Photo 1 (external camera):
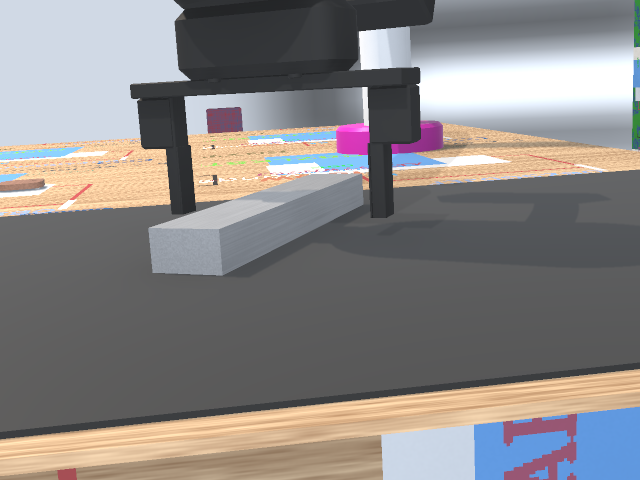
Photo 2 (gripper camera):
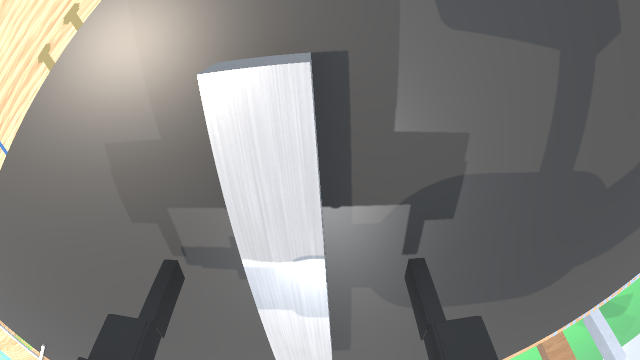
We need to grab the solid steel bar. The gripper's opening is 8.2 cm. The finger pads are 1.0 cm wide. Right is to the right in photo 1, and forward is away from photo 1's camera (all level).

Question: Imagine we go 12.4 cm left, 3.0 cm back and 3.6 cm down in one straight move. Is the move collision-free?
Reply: No
